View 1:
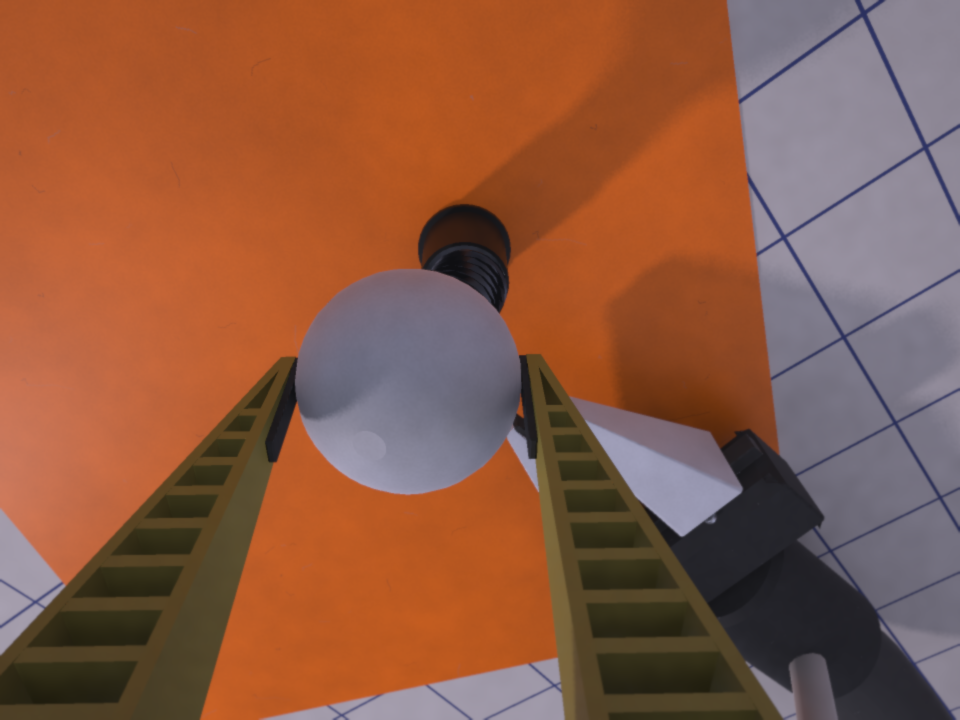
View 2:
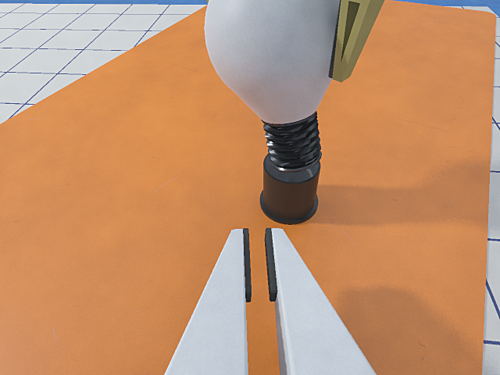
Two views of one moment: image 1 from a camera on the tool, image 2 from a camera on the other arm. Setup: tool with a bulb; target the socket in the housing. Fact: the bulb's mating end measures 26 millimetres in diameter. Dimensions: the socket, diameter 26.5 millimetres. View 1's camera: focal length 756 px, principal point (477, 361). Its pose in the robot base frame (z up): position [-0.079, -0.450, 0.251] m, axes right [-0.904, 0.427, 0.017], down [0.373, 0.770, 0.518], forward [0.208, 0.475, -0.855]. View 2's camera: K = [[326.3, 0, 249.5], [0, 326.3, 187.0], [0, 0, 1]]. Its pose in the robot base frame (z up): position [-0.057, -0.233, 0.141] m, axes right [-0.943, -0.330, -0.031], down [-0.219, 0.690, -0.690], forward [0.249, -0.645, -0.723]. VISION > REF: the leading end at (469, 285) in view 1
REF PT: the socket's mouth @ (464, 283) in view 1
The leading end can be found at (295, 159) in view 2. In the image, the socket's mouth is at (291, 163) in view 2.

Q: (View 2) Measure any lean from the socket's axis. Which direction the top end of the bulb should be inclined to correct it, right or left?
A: It should be inclined to the right.
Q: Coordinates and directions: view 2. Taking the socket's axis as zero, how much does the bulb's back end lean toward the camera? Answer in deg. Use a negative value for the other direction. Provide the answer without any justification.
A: -10
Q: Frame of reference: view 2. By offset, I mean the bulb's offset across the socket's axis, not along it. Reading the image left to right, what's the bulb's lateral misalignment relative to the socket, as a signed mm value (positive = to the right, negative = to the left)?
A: +2 mm
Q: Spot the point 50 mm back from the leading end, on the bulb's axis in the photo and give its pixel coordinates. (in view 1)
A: (420, 363)
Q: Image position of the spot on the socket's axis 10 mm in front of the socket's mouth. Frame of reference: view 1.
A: (464, 297)
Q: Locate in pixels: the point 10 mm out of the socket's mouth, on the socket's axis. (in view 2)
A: (293, 148)
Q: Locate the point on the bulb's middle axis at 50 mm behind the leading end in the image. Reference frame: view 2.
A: (279, 56)
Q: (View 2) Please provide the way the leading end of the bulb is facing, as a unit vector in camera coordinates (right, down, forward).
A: [0.21, 0.80, 0.56]
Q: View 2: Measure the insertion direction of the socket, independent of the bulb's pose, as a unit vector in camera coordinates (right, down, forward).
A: [0.03, 0.69, 0.72]
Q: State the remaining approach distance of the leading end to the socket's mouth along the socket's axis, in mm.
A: 3 mm
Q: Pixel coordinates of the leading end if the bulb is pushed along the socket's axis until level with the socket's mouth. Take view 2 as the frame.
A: (295, 164)
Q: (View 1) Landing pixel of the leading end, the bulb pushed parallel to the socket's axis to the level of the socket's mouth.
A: (469, 281)
